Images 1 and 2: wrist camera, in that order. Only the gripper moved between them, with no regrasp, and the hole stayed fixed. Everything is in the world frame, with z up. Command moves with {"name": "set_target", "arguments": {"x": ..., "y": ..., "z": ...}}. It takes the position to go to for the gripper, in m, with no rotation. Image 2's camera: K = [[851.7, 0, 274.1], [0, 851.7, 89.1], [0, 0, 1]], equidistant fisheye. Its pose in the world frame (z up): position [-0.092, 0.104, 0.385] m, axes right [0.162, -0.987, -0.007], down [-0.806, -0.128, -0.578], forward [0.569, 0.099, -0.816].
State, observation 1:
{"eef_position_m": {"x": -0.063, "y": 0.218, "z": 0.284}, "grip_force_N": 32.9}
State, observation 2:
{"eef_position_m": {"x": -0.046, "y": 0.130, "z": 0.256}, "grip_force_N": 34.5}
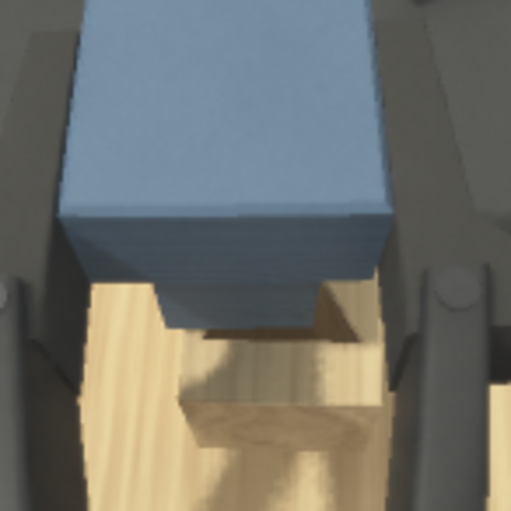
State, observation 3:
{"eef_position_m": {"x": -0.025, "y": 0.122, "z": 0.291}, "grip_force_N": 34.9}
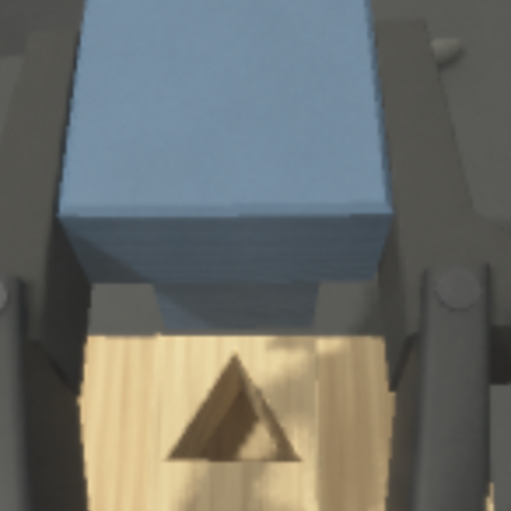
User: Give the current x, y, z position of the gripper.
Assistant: {"x": -0.025, "y": 0.122, "z": 0.291}
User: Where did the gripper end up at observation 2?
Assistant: {"x": -0.046, "y": 0.130, "z": 0.256}
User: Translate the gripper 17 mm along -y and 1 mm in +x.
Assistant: {"name": "set_target", "arguments": {"x": -0.024, "y": 0.105, "z": 0.291}}
